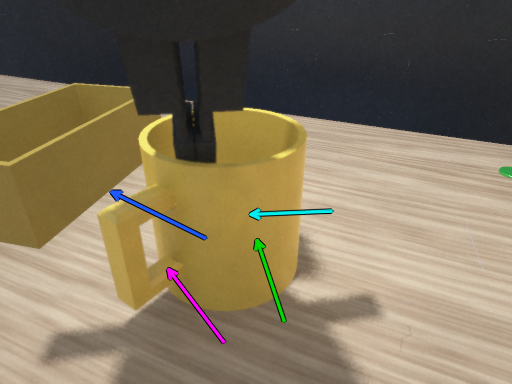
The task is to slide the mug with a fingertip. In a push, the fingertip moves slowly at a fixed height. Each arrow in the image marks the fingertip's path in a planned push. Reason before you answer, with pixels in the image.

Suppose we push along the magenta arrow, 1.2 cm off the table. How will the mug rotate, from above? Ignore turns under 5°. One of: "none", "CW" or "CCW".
Center of mass: (220, 216)
Path: (223, 341) to (168, 269)
Looking along the push, its line passes 3.1 cm left of the center of mass.
Pushing on the left turns it clockwise.
Answer: CW
